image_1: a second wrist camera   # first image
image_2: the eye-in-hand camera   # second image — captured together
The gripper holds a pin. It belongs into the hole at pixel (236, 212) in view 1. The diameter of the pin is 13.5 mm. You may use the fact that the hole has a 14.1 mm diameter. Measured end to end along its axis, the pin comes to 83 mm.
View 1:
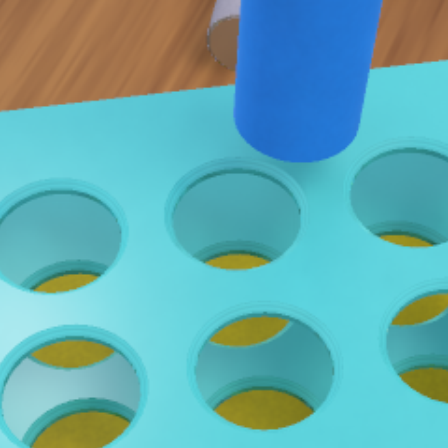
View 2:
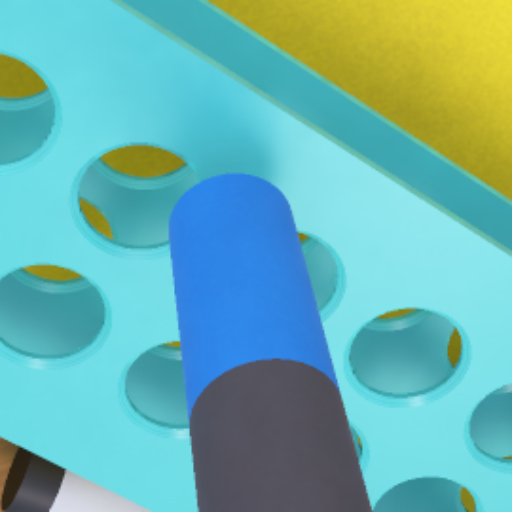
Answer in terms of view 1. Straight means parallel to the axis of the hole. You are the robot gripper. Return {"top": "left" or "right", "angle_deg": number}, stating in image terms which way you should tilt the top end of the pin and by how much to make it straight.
{"top": "left", "angle_deg": 3}
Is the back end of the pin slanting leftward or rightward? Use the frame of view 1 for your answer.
It slants rightward.
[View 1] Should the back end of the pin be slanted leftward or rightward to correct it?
It should be slanted leftward.
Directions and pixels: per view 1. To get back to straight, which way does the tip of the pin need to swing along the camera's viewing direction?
Away from the camera
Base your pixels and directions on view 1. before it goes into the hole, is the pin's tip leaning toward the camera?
yes
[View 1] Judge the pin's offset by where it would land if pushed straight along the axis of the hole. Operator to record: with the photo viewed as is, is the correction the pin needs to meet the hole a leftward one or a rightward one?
Leftward
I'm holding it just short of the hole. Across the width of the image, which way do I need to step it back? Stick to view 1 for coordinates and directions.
To the left.
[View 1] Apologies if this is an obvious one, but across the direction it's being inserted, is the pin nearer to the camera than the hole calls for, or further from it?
further
